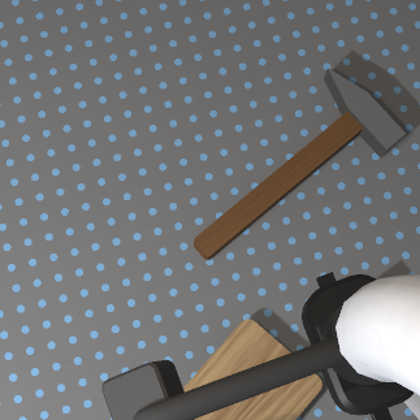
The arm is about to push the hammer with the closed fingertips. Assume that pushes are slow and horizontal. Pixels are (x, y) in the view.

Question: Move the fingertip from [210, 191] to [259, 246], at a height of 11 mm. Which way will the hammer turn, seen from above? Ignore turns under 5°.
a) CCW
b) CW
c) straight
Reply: a
